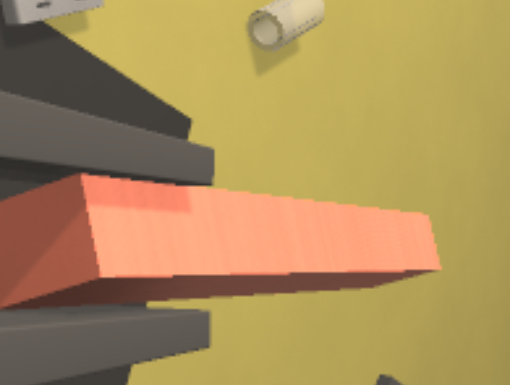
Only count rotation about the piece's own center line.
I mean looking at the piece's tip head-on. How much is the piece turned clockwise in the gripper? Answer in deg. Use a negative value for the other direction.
+15
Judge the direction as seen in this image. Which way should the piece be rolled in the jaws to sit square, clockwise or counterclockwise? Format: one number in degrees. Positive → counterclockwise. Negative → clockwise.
-15
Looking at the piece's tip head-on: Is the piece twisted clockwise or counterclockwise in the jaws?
clockwise
